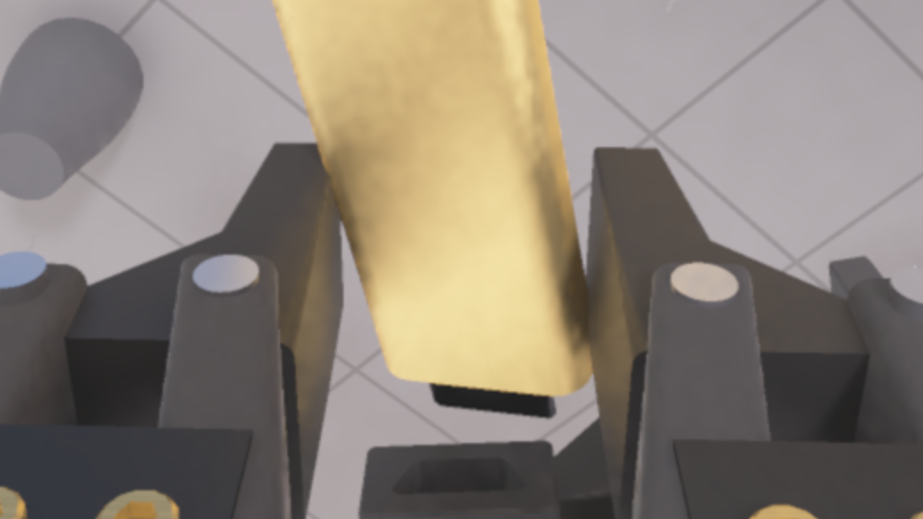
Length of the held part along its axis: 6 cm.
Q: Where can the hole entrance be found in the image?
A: [458, 475]

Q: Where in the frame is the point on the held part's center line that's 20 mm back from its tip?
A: [464, 247]

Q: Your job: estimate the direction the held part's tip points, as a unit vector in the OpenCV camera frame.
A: [0.19, 0.82, 0.54]

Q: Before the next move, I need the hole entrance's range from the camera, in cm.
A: 12.9 cm

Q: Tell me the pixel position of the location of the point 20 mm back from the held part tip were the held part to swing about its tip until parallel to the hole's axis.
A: [489, 208]

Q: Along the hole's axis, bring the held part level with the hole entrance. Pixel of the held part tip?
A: [504, 475]

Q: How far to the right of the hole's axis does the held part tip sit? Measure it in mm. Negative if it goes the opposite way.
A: +4.6

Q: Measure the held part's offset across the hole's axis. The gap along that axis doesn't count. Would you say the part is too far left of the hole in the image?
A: No

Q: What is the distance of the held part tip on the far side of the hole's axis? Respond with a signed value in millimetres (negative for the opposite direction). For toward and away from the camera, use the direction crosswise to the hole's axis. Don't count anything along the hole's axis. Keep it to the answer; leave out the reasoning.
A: -0.4

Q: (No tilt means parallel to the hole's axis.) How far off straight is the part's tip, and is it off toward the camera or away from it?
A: 18°, away from the camera

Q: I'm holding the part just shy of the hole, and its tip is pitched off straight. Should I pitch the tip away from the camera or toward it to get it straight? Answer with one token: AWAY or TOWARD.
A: TOWARD

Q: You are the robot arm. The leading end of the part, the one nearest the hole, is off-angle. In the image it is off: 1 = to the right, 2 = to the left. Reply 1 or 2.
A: 1

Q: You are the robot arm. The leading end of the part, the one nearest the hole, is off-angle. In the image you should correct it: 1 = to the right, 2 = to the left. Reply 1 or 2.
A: 2

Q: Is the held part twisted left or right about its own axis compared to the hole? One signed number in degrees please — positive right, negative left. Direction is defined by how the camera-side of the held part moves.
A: -18
